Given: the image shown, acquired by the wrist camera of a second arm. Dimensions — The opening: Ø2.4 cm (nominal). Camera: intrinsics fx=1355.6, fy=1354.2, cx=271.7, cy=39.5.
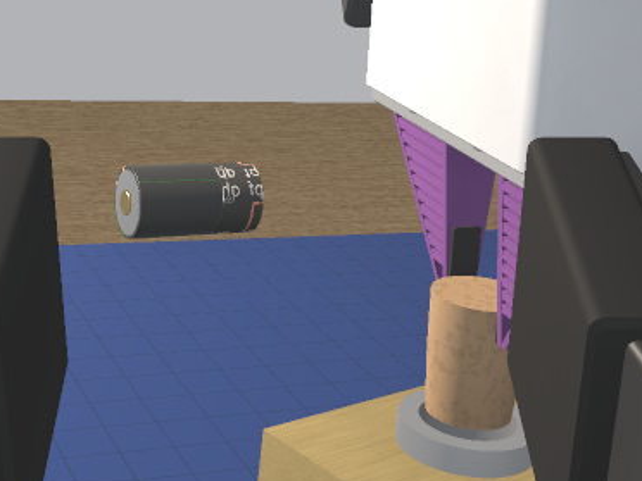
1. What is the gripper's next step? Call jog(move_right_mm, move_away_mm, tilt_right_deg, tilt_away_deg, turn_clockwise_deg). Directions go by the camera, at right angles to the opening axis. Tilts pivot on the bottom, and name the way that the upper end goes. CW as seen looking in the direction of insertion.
jog(0.3, 0.2, 0, 0, 0)
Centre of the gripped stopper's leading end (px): (467, 411)
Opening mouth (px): (468, 417)
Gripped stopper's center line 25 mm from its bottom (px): (480, 312)
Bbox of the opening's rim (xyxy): [419, 396, 518, 440]
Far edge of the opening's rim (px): (470, 398)
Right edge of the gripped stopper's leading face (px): (511, 418)
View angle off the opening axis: 66 degrees
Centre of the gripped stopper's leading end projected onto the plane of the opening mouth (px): (467, 418)
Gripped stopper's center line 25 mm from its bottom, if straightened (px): (480, 312)
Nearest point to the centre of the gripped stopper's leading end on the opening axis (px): (469, 411)
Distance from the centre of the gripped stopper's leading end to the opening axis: 0.3 mm
